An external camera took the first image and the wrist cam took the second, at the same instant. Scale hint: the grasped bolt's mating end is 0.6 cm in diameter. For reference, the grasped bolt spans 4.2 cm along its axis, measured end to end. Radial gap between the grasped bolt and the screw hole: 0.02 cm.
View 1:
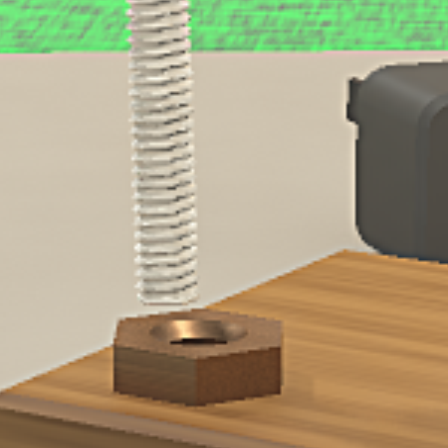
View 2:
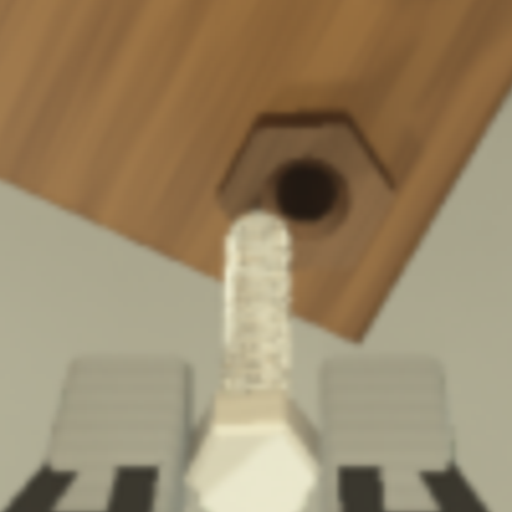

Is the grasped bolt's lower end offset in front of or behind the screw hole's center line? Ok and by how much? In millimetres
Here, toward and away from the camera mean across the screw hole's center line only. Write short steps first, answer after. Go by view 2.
View 2: tip at (258, 237), screw hole at (305, 199)
View 1: tip at (168, 298), screw hole at (198, 332)
Let g be the gap along the axis, d the offset away from view 2's camera, and s the offset to the right in view 2
s ≈ -4.5 mm
In view 2 it looks 3.7 mm out along the axis: 0.39 g + 0.92 d + 0.03 s = 3.7
In view 1 it looks 3.2 mm out along the axis: 0.96 g + 0.03 d - 0.26 s = 3.2
Solving: g = 2.0 mm, d = 3.3 mm
=> Behind, 3.3 mm

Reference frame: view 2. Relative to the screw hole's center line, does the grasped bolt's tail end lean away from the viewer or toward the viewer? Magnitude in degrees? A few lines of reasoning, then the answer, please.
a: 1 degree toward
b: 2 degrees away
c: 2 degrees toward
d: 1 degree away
Tip at (258, 237)
30 mm back along its center line: (255, 396)
If it were straight, that would be at (248, 387)
The difference has a component of 9.0 px away from the viewer
At about 10.71 px/mm, that's 9.0 / 10.71 = 0.8 mm
Its tail end leans asin(0.8 / 30) = 2° that way, so its tip points toward the viewer
=> b

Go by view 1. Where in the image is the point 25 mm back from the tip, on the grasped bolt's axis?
(159, 35)

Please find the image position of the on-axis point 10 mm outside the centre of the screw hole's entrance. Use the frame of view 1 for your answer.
(198, 227)

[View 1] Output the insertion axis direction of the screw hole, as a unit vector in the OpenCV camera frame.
[-0.01, 0.96, 0.29]

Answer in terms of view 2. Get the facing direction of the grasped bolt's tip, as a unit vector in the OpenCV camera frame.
[-0.02, -0.39, 0.92]

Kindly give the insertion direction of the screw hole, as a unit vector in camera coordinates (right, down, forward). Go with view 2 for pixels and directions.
[0.00, -0.36, 0.93]

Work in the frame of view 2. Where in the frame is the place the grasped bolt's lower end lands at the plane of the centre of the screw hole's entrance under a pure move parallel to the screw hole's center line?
(258, 229)

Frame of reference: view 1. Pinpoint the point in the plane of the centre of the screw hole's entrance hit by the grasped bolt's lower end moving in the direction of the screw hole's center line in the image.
(168, 318)
